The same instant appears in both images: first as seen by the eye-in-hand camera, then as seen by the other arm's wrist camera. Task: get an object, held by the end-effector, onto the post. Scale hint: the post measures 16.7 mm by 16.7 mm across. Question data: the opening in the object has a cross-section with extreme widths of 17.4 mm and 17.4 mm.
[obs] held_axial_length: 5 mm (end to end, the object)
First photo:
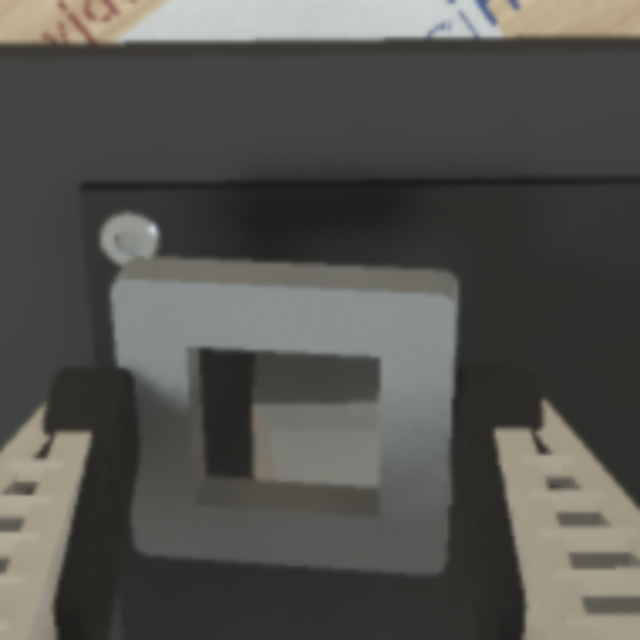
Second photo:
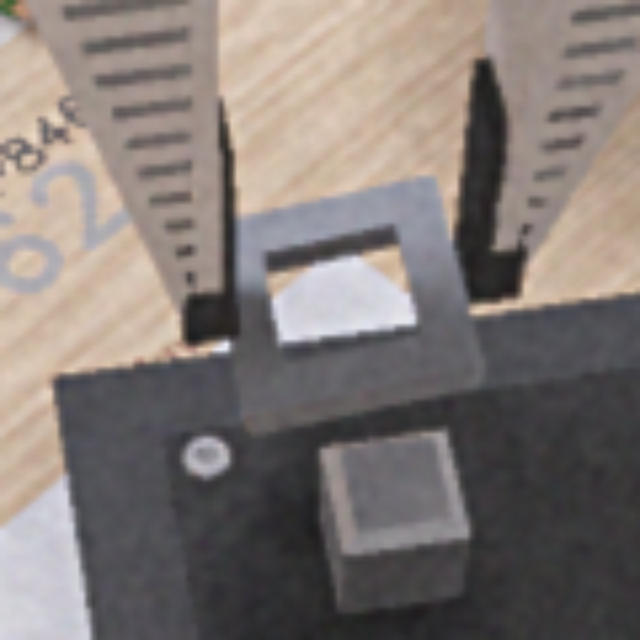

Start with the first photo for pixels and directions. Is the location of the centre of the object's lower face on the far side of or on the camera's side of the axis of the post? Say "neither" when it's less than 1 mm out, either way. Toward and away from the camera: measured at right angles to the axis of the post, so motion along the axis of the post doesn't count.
Camera's side

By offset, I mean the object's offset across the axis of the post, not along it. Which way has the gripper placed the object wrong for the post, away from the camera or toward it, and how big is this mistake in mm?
Toward the camera, 17.7 mm.

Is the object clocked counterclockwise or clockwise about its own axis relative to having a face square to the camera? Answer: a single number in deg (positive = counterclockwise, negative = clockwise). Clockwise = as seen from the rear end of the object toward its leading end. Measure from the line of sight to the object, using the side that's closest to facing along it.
13

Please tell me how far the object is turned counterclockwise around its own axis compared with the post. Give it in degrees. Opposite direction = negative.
0

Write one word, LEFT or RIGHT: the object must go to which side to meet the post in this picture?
RIGHT

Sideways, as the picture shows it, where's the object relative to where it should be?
Too far left

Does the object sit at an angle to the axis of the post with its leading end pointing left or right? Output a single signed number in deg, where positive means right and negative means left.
7

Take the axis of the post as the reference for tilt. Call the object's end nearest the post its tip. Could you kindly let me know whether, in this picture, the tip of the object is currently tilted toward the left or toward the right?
The tip is tilted toward the right.
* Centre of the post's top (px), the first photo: (331, 479)
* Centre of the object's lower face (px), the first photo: (291, 406)
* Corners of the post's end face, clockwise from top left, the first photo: (271, 430), (391, 429), (389, 525), (274, 526)
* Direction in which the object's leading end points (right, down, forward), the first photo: [0.13, -0.51, 0.85]
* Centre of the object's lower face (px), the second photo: (344, 315)
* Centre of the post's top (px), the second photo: (395, 483)
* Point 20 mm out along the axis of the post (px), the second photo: (403, 394)
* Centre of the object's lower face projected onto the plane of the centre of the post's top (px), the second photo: (341, 376)
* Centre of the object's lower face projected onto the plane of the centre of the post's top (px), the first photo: (293, 336)
